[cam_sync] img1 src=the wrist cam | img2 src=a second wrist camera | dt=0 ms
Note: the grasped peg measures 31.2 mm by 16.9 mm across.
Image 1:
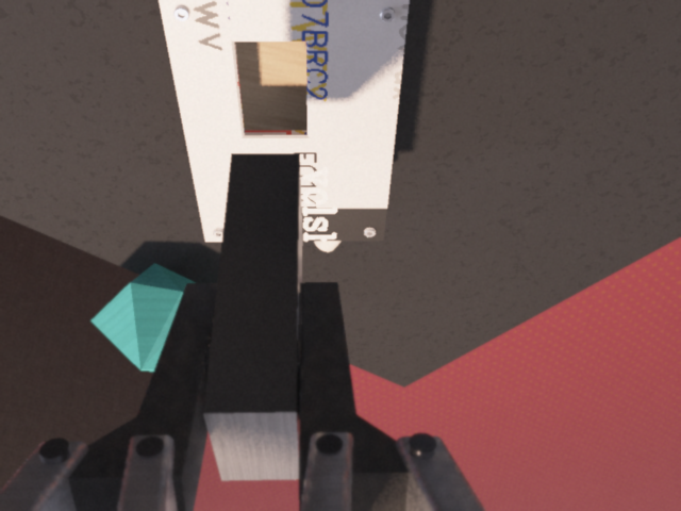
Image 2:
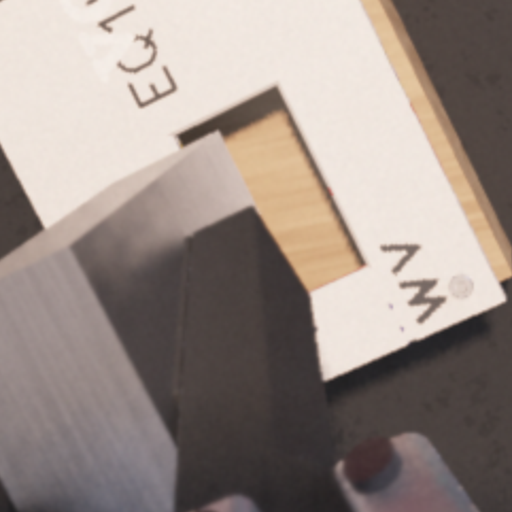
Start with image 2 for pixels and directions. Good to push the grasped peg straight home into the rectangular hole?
Yes. It's lined up and straight, so slide it straight in.
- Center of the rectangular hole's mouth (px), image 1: [273, 92]
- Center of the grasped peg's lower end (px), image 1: [269, 197]
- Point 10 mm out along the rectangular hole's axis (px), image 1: [272, 114]
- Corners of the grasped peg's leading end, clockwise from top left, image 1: [231, 153], [300, 153], [302, 236], [241, 236]
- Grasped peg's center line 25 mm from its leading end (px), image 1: [265, 272]
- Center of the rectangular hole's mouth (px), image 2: [269, 202]
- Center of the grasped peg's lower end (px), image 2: [216, 255]
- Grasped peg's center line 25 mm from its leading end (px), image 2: [176, 302]
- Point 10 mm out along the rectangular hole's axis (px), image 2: [260, 214]
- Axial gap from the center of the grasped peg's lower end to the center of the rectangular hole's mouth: 42.3 mm
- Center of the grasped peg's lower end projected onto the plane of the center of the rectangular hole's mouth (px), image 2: [265, 197]
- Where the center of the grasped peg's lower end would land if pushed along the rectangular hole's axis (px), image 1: [274, 95]
